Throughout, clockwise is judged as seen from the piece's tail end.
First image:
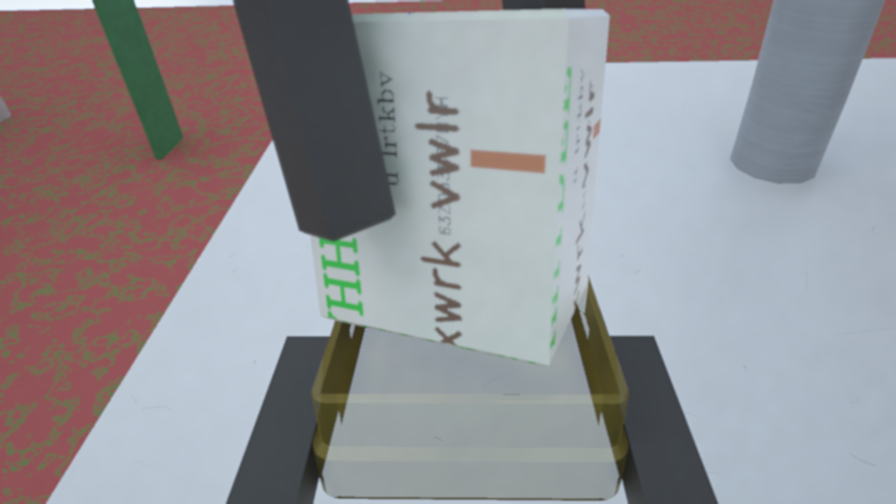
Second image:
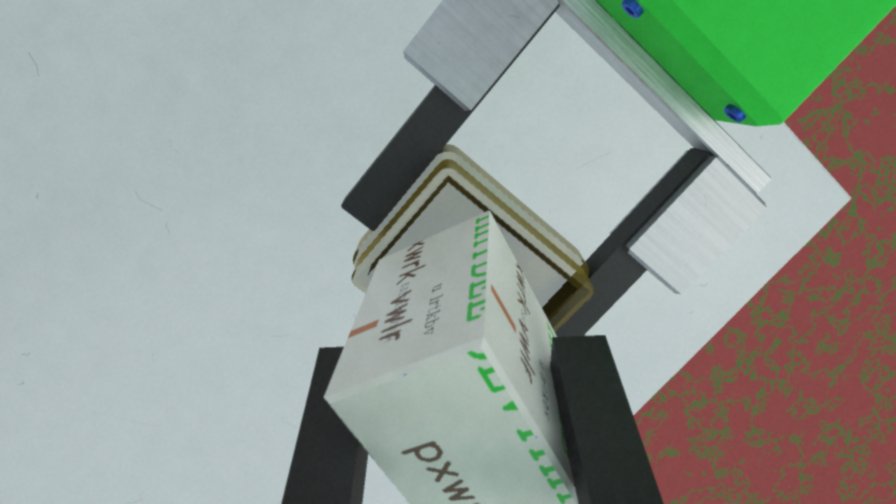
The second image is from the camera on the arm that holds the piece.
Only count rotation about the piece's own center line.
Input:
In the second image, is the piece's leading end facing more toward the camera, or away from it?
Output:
away
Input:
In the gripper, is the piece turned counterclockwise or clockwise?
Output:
counterclockwise
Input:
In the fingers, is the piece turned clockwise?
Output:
no
